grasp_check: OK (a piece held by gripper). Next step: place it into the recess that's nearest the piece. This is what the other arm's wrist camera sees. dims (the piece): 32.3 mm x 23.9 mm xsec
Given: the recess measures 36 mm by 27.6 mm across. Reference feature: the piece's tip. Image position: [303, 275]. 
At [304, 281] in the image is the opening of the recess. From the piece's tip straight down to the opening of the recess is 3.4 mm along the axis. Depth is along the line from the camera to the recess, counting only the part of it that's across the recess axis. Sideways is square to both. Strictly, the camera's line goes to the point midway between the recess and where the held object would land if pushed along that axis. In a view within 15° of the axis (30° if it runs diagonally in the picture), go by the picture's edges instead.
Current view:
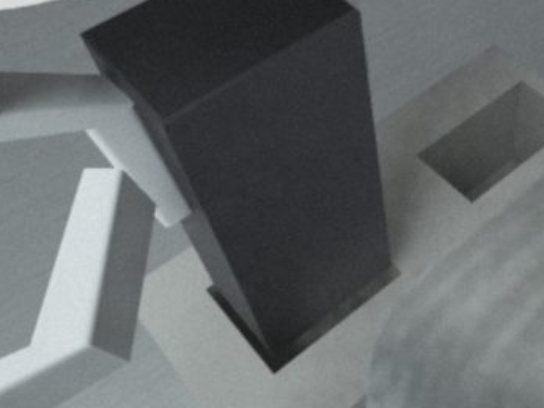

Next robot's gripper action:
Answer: It's lined up and straight, so slide it straight in.

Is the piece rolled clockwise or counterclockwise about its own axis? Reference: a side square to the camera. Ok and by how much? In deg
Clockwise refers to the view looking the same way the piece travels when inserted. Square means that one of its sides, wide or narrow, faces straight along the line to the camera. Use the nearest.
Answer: Counterclockwise, 21 degrees
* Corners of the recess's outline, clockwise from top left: [205, 289], [330, 201], [402, 273], [273, 375]
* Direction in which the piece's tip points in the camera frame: [0.02, 0.60, 0.80]
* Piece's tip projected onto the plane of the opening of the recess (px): [305, 282]
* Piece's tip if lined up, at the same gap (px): [301, 274]
